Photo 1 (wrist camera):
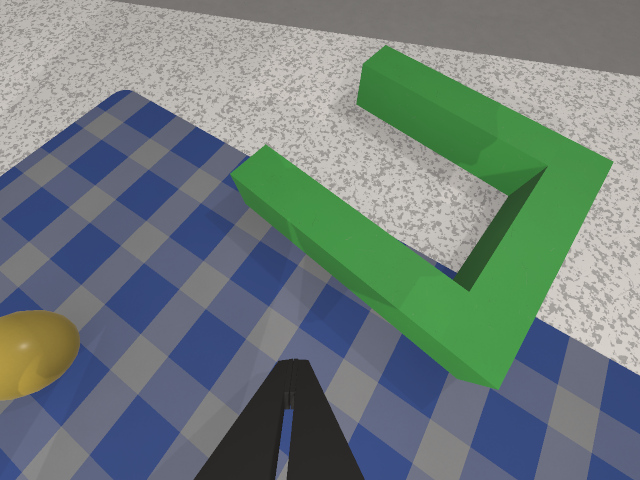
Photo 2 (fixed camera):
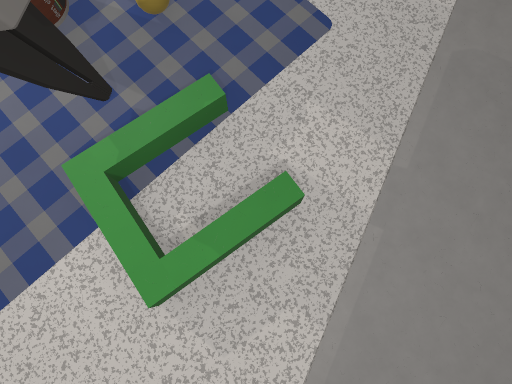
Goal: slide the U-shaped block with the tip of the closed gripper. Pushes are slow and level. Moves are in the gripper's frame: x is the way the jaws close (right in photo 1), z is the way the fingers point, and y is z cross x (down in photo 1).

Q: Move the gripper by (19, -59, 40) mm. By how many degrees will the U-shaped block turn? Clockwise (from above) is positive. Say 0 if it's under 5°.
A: 12

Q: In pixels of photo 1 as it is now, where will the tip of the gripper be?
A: (331, 215)

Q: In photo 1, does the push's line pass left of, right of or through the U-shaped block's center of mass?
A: Left of it
